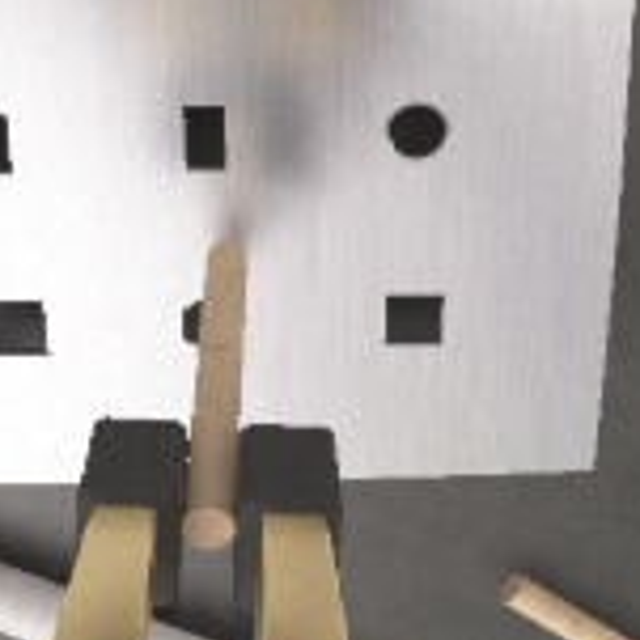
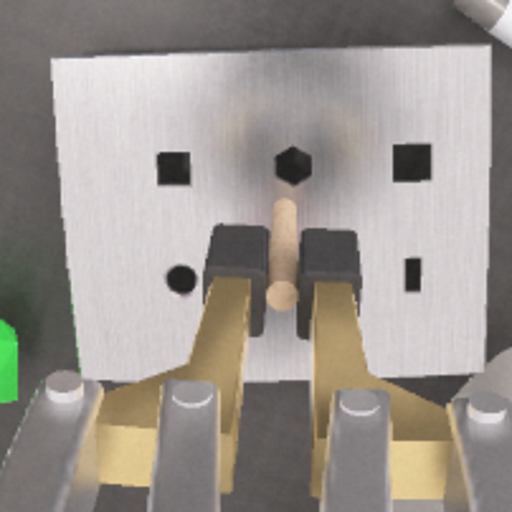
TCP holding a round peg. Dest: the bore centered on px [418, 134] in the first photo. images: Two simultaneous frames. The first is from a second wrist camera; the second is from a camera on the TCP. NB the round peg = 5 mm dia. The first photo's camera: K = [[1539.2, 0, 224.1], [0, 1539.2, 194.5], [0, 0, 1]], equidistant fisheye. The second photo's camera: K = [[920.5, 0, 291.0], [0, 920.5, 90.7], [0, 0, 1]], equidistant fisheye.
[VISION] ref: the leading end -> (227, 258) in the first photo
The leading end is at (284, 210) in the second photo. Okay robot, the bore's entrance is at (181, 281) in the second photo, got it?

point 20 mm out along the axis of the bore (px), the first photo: (435, 209)
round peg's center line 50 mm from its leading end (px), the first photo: (208, 523)
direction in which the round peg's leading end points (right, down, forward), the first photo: [0.04, -0.46, 0.89]
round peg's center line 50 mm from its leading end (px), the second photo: (282, 294)
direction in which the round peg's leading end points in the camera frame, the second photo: [0.00, -0.14, 0.99]
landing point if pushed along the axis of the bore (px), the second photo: (284, 210)
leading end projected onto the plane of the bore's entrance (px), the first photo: (227, 257)
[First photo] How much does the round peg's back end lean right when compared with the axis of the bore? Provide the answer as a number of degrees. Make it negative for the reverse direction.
-1
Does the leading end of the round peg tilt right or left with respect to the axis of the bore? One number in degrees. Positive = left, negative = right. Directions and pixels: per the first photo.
-1
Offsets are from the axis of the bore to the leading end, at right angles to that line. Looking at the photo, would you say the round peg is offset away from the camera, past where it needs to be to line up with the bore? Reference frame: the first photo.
Yes
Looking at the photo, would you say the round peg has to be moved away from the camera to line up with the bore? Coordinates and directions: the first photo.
No
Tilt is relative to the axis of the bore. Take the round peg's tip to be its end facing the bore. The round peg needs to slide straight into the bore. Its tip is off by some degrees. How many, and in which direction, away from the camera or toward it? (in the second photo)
2 degrees, away from the camera.
